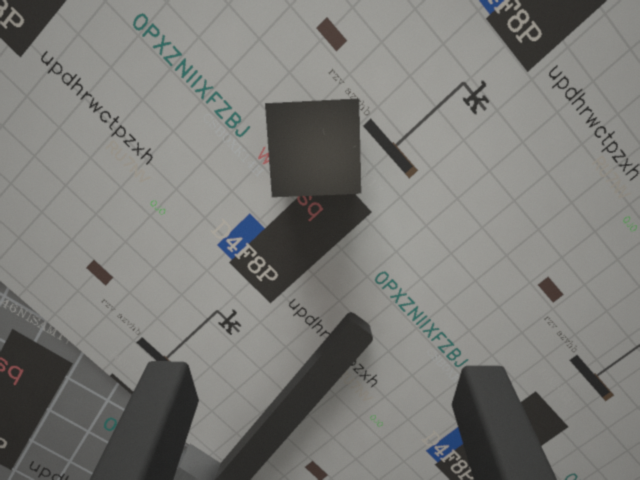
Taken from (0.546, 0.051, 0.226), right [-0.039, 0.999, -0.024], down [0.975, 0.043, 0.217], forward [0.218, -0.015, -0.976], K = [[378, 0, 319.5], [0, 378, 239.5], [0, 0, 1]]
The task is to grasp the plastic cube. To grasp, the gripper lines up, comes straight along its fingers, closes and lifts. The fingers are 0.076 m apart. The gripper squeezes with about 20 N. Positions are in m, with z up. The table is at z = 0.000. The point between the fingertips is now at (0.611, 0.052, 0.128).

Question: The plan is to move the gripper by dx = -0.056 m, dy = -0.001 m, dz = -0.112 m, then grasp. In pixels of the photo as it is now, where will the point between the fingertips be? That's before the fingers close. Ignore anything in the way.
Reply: (330, 173)

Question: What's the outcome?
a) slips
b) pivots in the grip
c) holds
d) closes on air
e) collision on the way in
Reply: c

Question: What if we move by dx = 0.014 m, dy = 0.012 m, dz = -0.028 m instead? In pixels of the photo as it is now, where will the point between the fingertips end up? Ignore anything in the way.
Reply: (356, 375)

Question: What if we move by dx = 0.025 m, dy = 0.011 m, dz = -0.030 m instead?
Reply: (351, 396)

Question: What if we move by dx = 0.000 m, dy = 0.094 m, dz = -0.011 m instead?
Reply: (621, 377)
